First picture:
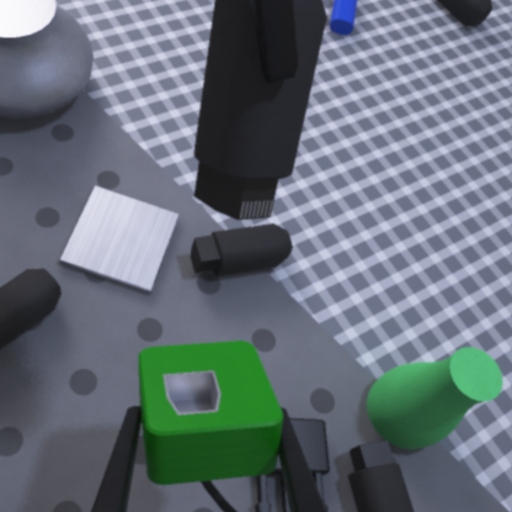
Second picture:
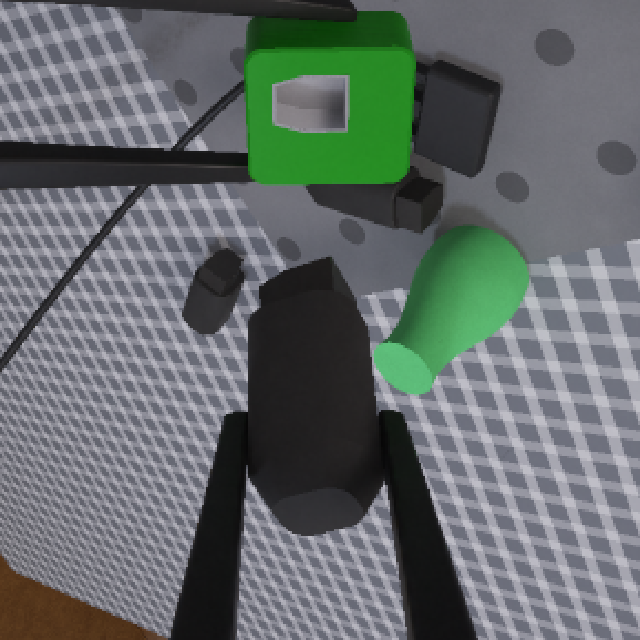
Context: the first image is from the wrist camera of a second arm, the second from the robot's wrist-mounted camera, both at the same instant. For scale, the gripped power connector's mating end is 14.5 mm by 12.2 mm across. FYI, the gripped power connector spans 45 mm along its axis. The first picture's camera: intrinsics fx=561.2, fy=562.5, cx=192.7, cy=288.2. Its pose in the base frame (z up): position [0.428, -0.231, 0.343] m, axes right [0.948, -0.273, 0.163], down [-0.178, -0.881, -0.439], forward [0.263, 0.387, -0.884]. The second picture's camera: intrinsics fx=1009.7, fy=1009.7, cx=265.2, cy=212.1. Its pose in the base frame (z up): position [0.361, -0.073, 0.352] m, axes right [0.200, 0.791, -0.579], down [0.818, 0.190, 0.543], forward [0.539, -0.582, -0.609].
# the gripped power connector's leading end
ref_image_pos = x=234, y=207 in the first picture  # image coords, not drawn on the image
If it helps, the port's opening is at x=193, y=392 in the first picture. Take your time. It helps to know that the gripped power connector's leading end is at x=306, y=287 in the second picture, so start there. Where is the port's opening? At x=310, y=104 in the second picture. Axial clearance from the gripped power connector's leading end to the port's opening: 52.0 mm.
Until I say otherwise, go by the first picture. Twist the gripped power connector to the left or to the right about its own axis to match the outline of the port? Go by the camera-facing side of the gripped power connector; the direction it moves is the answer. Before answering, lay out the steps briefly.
Across its tip, its midline runs from x=211, y=208 to x=257, y=205
Matched to the port, that would run from x=207, y=204 to x=261, y=209
So it's rolled about 22° to the right
Final answer: Left
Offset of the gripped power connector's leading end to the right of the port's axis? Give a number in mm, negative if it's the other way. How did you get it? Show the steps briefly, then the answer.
Tip at x=234, y=207, port at x=193, y=392
Gap along the axis ≈ 52.0 mm
Pushed straight in, it lands at x=223, y=394
Its miss has a component of 30.1 px to the right
Scale that way ≈ 3.81 px/mm
Offset = 30.1 / 3.81 = 7.9 mm
Final answer: 7.9
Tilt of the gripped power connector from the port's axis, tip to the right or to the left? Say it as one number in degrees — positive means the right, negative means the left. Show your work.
Tip at x=234, y=207
20 mm back along its center line: x=251, y=112
If it were straight, that would be at x=240, y=112
The difference has a component of 11.4 px to the right
At about 5.02 px/mm, that's 11.4 / 5.02 = 2.3 mm
Its back end leans asin(2.3 / 20) = 7° that way, so its tip points to the left
Final answer: -7
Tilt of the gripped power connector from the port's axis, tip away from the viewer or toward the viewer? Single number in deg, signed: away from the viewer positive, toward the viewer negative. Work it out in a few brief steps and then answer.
If it were straight, the gripped power connector would be seen about 69° from end-on
It's seen about 72° from end-on
Its back end leans 72 - 69 = 3° away from the viewer, so its tip points toward the viewer
Final answer: -3
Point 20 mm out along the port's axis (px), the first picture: x=194, y=328
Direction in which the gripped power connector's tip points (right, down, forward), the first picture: [-0.14, 0.88, 0.45]
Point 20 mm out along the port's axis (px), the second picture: x=312, y=154
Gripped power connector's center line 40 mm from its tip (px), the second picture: x=317, y=483
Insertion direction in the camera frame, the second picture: [0.02, -0.59, 0.81]
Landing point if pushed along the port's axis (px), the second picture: x=302, y=134
